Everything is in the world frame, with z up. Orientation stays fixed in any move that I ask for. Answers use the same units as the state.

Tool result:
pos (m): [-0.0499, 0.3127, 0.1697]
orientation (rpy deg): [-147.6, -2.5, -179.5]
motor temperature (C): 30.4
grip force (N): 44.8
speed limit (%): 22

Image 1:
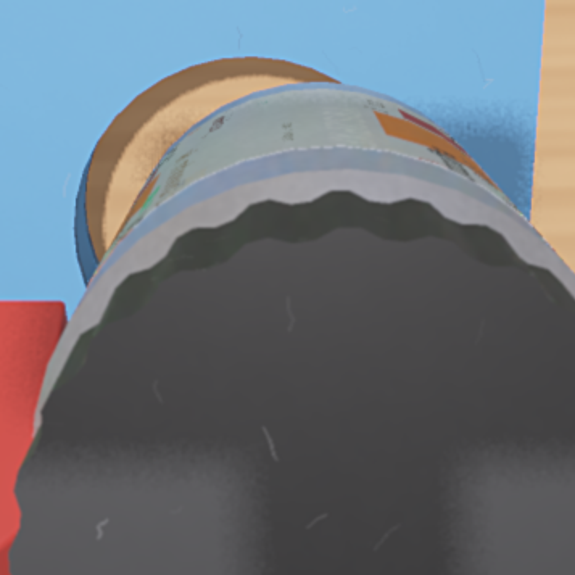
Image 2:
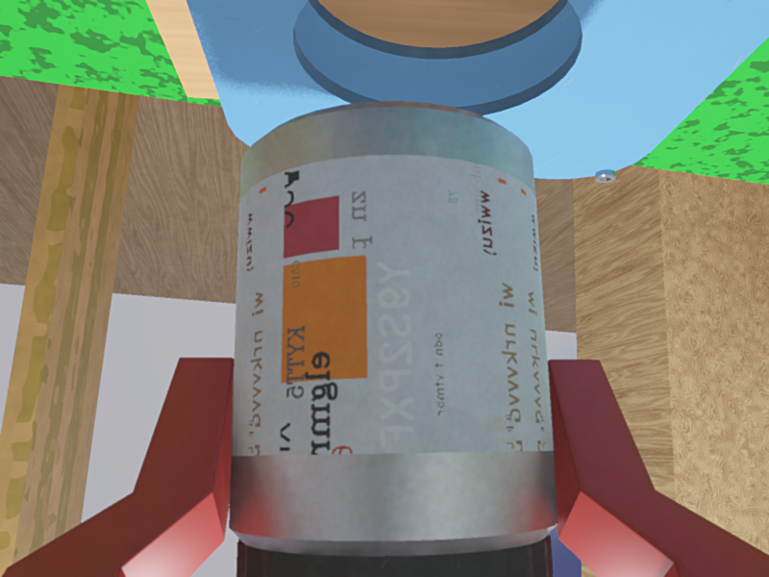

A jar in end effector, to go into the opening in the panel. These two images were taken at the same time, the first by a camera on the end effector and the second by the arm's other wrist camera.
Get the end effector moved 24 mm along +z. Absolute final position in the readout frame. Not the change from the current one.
[-0.0499, 0.3127, 0.1937]
